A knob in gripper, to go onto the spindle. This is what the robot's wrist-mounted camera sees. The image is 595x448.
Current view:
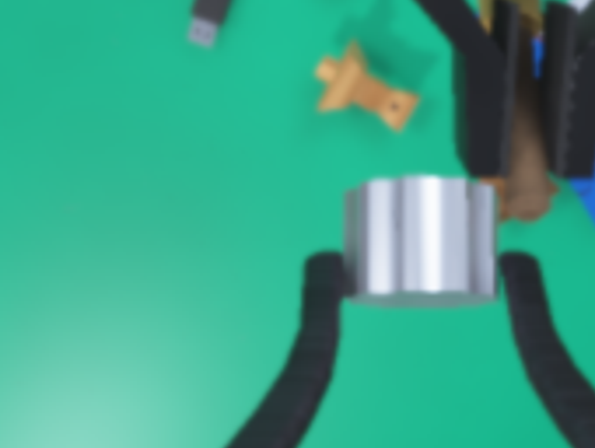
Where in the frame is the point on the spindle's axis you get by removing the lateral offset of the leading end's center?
(533, 255)
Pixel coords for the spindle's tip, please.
(529, 216)
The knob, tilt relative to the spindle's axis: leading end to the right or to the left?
right
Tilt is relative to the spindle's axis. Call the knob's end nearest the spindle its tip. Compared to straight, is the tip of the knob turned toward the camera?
Yes
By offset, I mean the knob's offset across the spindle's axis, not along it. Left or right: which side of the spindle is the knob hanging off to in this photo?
left
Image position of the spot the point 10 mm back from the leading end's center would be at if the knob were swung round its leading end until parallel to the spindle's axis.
(422, 249)
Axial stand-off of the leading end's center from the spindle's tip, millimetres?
8.1 mm
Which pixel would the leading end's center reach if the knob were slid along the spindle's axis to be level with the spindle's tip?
(419, 152)
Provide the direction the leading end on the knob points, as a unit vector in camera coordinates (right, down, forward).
[0.00, -0.98, 0.21]
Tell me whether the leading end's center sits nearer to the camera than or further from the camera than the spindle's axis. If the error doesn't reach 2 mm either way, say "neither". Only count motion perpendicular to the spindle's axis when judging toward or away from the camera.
nearer
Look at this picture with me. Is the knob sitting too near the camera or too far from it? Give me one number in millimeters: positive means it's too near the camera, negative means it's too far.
+23.3 mm
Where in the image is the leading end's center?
(420, 194)
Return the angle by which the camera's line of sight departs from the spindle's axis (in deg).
60 deg
